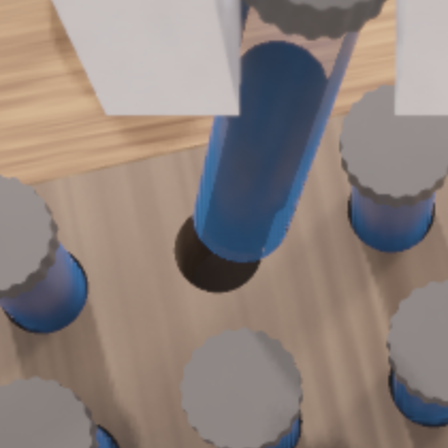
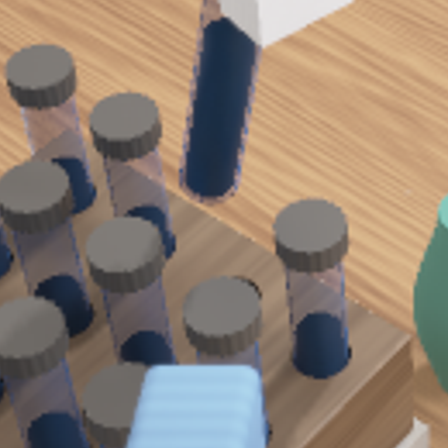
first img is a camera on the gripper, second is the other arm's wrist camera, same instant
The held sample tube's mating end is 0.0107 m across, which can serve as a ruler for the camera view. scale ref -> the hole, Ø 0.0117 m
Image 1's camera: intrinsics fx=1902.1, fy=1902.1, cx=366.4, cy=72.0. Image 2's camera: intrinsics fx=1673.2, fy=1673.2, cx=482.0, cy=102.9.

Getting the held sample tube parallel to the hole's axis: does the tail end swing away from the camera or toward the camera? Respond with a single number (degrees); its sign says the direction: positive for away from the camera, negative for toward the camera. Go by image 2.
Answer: 4

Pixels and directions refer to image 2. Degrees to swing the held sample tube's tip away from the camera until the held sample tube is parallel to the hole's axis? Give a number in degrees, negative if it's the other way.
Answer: -4

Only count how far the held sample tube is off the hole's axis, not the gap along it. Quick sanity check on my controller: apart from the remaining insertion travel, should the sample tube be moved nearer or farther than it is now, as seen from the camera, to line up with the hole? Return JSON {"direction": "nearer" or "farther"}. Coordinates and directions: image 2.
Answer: {"direction": "farther"}

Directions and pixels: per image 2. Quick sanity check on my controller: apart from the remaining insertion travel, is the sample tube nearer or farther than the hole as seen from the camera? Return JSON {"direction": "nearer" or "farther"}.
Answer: {"direction": "nearer"}
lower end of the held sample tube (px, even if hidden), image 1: (241, 218)
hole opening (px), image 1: (218, 249)
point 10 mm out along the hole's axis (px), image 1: (213, 233)
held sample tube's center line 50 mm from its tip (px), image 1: (297, 24)
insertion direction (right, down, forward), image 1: [-0.01, 0.28, 0.96]
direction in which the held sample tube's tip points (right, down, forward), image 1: [-0.16, 0.40, 0.90]
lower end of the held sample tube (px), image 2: (208, 184)
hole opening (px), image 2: (232, 298)
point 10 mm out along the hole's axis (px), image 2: (227, 265)
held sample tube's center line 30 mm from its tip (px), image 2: (226, 66)
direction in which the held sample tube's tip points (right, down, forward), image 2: [-0.21, 0.69, 0.69]
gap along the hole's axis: 40 mm
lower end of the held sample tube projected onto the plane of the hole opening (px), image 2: (228, 325)
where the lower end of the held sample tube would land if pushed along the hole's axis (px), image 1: (257, 282)

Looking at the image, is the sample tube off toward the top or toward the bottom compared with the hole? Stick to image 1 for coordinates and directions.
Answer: It's off toward the bottom of the image.
